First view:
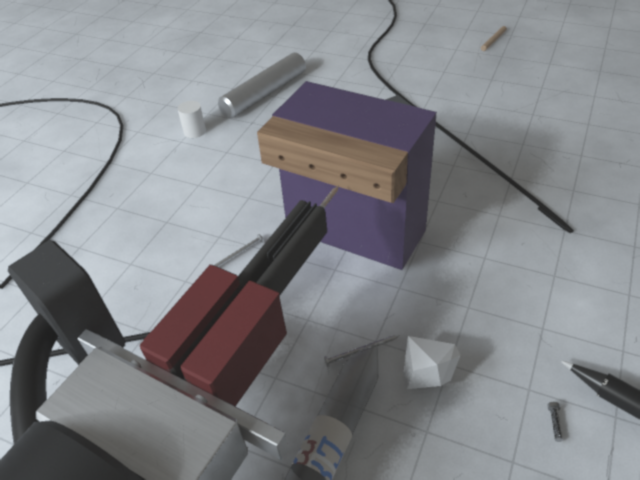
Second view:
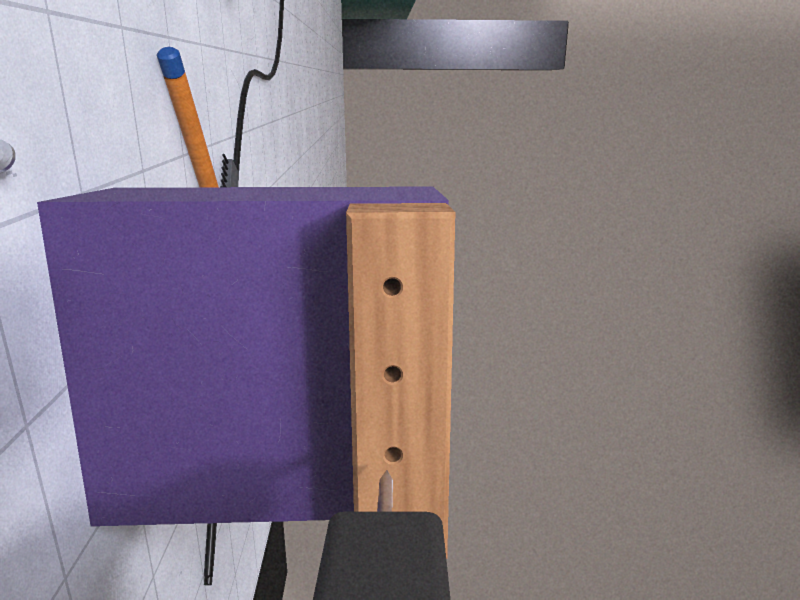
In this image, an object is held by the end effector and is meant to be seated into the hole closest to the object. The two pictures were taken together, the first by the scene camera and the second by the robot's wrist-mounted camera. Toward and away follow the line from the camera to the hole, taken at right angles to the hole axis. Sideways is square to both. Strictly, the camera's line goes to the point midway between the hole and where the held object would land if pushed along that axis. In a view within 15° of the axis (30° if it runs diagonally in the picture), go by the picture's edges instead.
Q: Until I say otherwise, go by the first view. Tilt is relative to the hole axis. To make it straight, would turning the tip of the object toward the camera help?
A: No

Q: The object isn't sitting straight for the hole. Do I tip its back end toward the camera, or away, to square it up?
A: Toward

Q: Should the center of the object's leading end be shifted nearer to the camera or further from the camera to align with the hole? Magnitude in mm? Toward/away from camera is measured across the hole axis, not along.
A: 1.3 mm nearer
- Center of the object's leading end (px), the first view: (338, 185)
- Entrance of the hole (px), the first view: (343, 176)
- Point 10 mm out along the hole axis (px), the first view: (335, 187)
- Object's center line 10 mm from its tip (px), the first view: (329, 197)
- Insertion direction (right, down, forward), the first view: [0.48, -0.64, 0.60]
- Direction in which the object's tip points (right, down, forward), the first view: [0.50, -0.66, 0.56]
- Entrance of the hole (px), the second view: (393, 455)
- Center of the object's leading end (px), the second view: (386, 470)
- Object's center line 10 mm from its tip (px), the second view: (385, 496)
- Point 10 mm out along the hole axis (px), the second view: (394, 480)
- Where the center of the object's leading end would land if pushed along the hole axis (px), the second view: (386, 455)
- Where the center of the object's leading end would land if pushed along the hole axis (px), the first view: (343, 179)
